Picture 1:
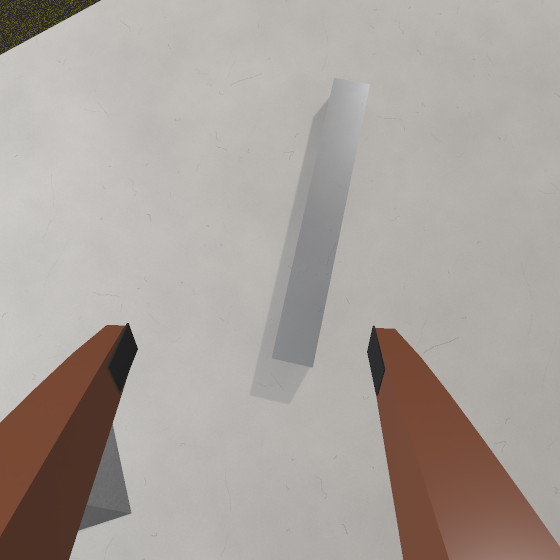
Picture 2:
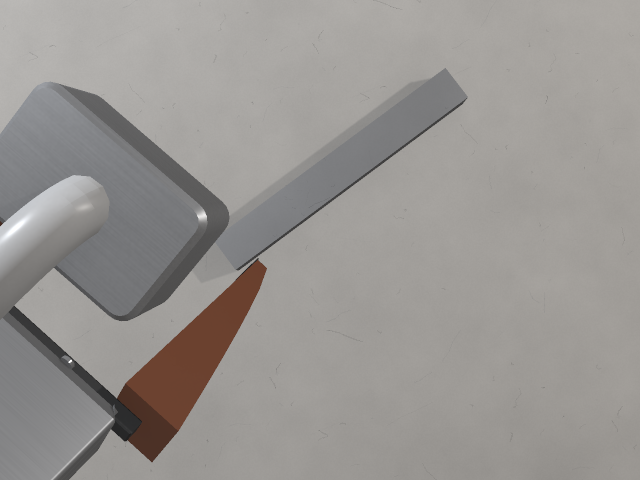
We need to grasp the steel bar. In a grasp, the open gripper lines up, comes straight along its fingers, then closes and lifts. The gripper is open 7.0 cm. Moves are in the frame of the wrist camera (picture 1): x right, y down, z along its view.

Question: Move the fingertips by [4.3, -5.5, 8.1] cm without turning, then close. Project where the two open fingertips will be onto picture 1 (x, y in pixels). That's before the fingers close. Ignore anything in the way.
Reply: [278, 206] and [416, 206]

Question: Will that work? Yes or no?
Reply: Yes
